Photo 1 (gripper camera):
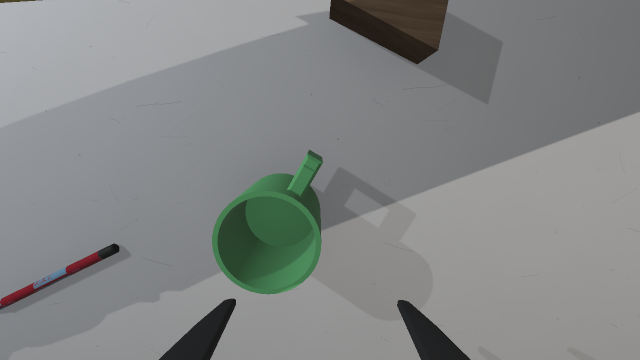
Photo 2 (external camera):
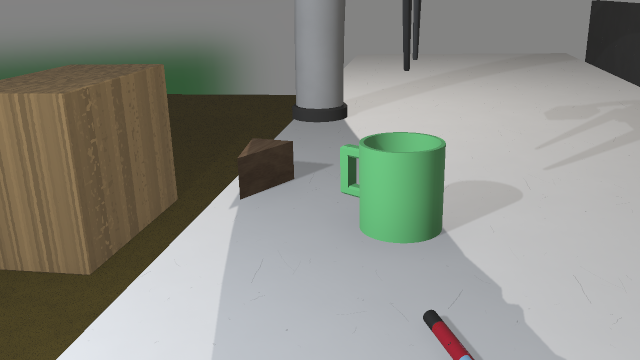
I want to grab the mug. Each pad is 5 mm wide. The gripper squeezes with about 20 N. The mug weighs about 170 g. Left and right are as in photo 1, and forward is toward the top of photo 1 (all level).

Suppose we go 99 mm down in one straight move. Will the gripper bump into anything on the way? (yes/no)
no
